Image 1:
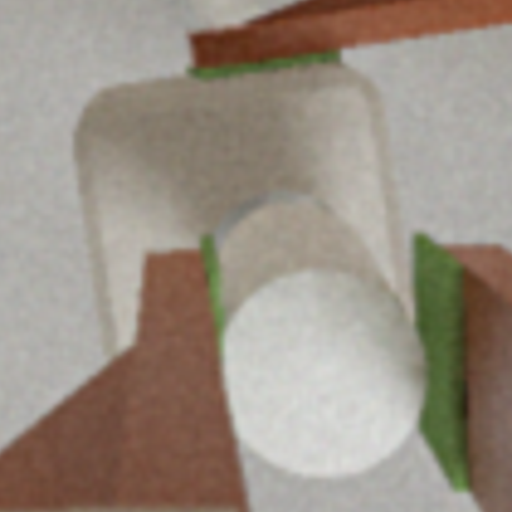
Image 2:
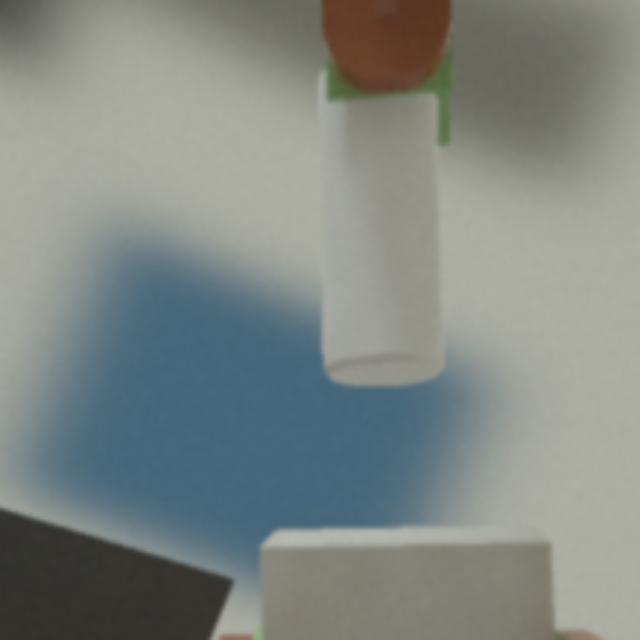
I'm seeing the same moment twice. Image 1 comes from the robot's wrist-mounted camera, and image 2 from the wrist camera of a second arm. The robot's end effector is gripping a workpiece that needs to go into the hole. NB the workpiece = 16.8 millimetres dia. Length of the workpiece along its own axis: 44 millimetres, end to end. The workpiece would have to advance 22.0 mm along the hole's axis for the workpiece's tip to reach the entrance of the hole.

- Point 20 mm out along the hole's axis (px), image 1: (295, 299)
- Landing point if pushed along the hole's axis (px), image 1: (279, 245)
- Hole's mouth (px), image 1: (281, 267)
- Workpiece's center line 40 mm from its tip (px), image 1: (319, 363)
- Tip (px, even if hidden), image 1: (294, 278)

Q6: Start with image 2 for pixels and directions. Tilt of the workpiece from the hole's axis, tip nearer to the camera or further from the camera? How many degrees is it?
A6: Nearer, 1.8°
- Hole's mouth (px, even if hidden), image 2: (369, 532)
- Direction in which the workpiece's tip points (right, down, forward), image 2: [0.01, 0.99, -0.11]
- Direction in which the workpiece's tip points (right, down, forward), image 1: [0.09, 0.00, 1.00]

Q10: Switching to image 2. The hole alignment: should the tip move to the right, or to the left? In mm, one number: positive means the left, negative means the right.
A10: 2.6
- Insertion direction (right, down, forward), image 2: [0.02, 1.00, -0.08]
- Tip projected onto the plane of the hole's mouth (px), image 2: (388, 532)
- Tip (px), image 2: (384, 375)
